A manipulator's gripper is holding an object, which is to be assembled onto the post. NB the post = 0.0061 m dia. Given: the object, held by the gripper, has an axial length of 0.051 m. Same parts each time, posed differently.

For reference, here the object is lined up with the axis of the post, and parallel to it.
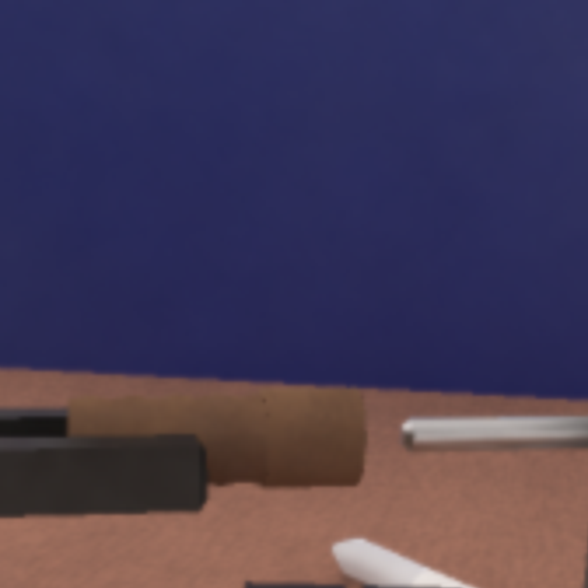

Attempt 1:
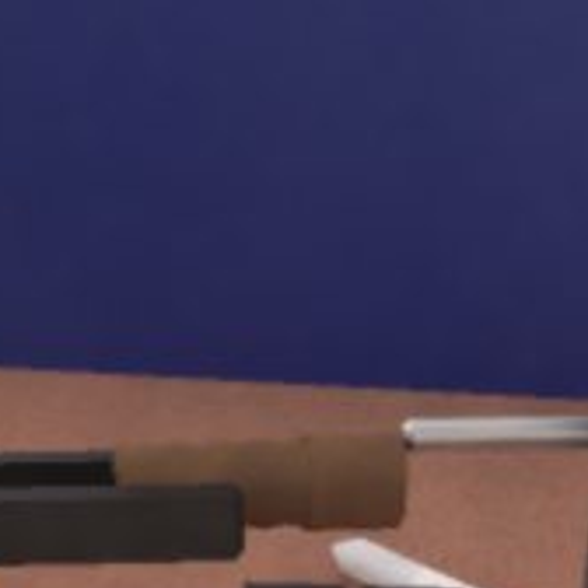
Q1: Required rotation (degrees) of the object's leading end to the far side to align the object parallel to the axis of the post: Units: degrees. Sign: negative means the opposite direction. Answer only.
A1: -1
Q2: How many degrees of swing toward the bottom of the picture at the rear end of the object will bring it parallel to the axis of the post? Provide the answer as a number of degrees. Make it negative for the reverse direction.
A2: 0
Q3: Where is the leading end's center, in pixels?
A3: (396, 480)
